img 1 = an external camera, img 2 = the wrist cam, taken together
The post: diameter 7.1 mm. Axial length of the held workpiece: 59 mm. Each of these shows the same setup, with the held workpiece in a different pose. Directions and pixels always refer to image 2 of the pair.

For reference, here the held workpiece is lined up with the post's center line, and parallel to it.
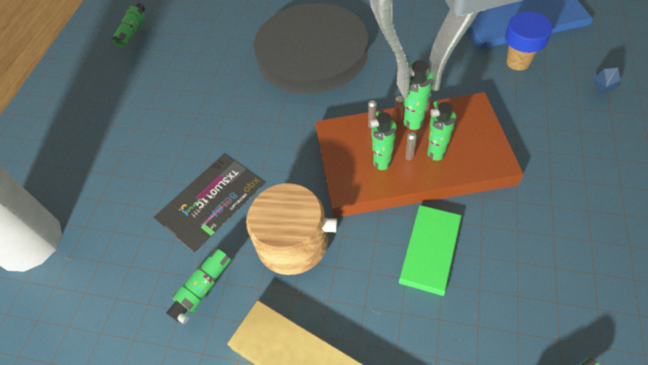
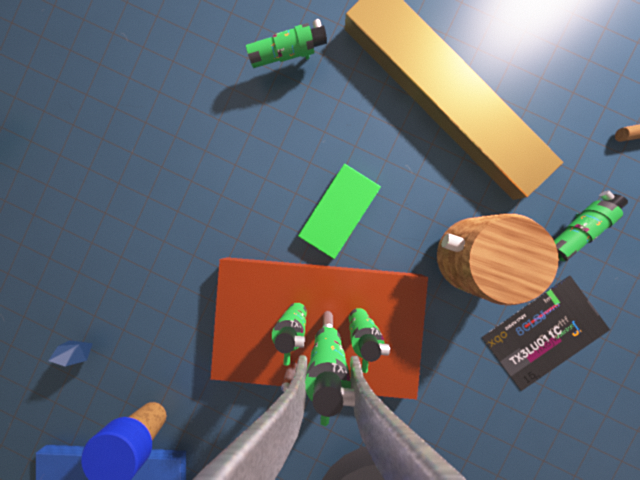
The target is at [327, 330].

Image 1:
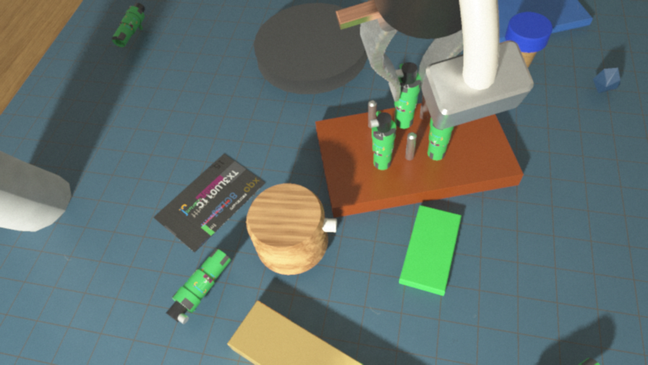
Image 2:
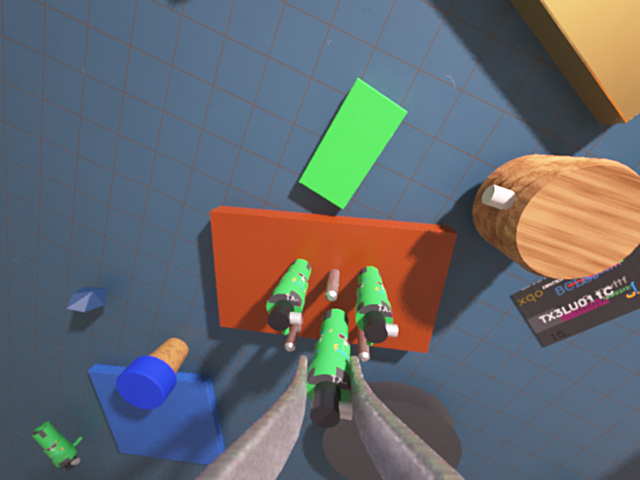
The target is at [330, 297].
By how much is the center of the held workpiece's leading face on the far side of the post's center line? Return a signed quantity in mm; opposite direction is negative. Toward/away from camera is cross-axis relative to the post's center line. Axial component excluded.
12
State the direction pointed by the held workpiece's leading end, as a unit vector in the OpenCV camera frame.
[0.13, -0.34, 0.93]
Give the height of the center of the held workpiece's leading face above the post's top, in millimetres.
3 mm

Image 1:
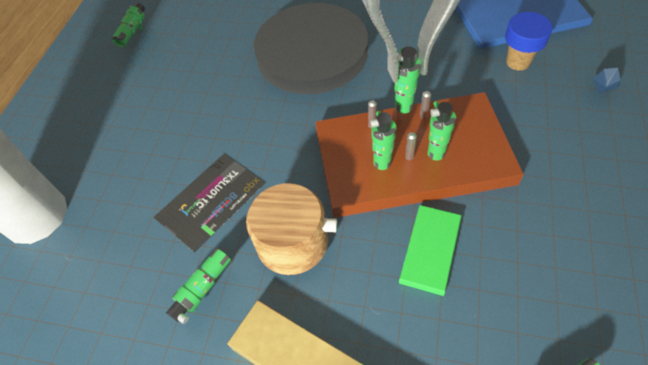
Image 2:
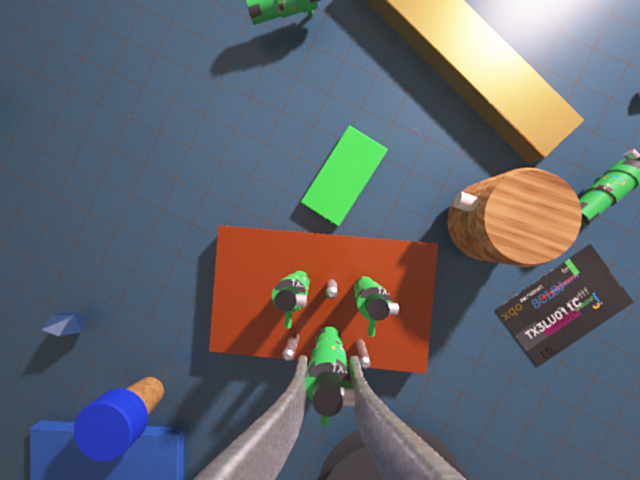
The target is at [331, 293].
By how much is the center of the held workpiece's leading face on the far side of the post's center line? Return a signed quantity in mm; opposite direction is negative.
26
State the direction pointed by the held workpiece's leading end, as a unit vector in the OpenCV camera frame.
[0.04, -0.02, 1.00]
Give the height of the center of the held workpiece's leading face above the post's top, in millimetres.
5 mm

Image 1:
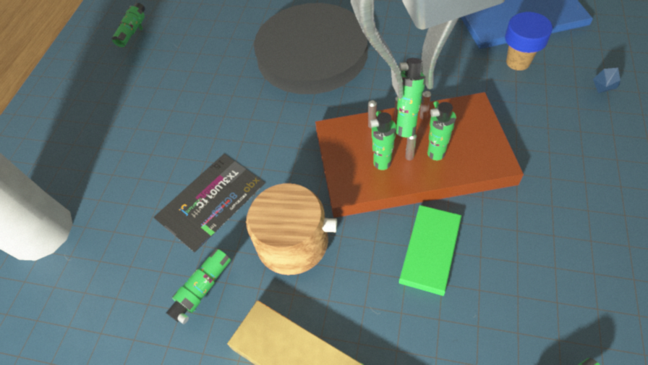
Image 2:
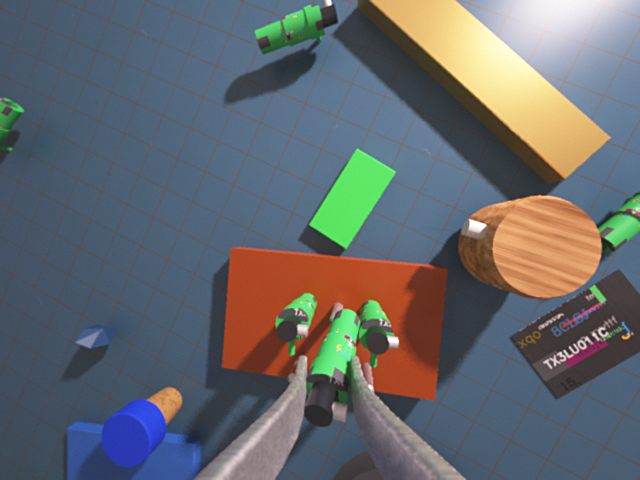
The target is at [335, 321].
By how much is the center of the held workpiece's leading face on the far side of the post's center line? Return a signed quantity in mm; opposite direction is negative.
-5
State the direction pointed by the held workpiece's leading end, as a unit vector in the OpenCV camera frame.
[0.28, -0.35, 0.90]
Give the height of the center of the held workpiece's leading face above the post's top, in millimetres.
10 mm
